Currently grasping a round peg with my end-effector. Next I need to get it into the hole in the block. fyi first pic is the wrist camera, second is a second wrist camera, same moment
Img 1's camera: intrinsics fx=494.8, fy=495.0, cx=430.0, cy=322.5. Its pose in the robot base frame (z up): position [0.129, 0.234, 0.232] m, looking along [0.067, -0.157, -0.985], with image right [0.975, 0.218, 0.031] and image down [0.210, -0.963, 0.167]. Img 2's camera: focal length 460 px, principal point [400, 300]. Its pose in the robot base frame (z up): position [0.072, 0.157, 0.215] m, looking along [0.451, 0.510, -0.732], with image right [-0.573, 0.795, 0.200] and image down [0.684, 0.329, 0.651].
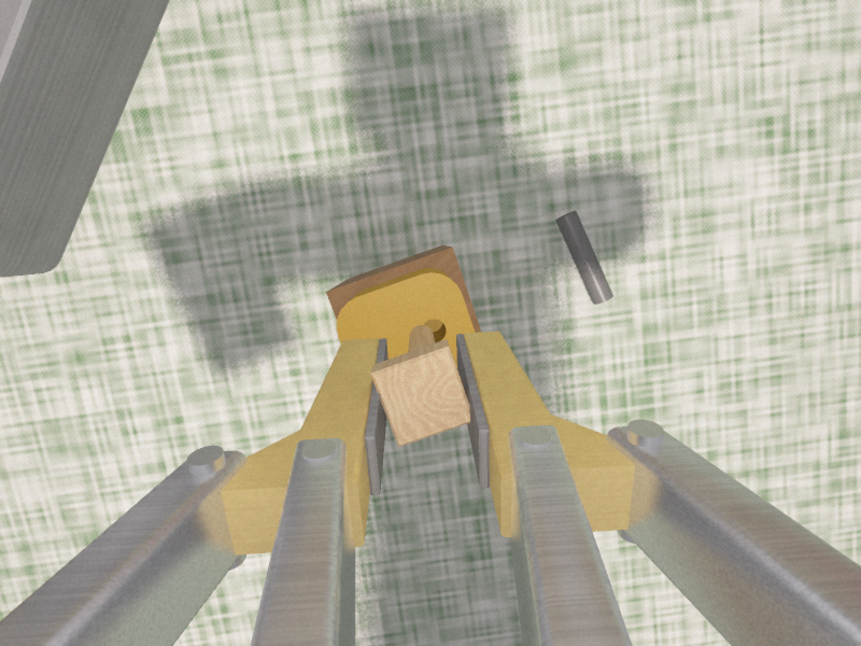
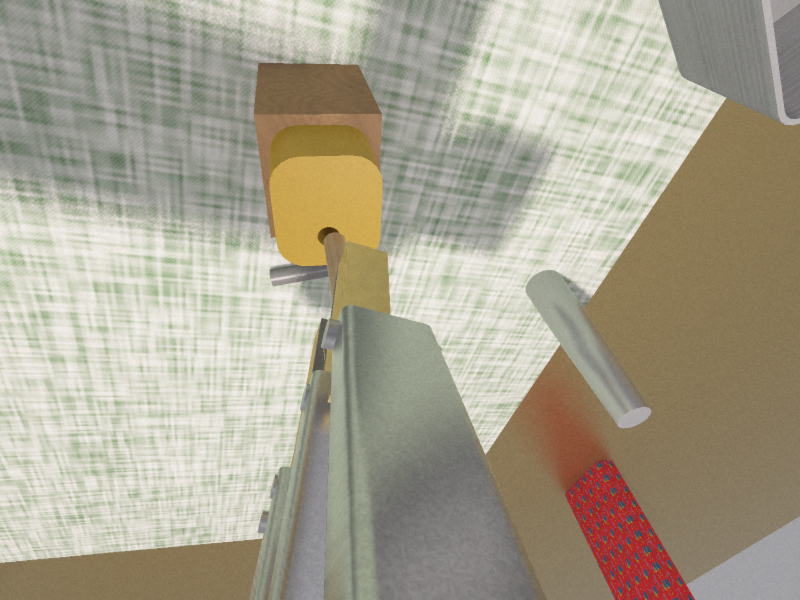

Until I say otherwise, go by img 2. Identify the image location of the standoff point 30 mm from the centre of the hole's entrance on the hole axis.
[337, 294]
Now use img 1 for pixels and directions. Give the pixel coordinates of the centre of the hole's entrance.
[433, 331]
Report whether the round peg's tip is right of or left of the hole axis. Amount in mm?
4 mm left
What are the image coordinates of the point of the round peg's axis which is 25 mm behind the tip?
[422, 357]
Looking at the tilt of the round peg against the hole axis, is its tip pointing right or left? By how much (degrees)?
0°
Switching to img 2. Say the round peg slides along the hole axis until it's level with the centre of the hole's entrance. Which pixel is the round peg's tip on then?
[332, 226]
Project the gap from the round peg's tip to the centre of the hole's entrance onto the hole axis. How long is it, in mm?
9 mm
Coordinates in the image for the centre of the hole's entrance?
[328, 236]
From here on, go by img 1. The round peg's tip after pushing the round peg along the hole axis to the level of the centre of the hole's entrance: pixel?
[421, 331]
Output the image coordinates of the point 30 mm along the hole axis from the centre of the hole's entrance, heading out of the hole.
[438, 353]
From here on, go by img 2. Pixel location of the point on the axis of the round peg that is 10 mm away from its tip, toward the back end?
[338, 260]
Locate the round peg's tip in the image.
[334, 241]
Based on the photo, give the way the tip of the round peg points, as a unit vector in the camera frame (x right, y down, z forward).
[-0.20, -0.64, 0.74]
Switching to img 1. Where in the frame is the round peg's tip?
[421, 336]
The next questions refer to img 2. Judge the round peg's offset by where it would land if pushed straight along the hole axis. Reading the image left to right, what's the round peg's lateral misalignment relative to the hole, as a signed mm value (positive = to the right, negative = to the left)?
+2 mm
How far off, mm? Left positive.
-2 mm
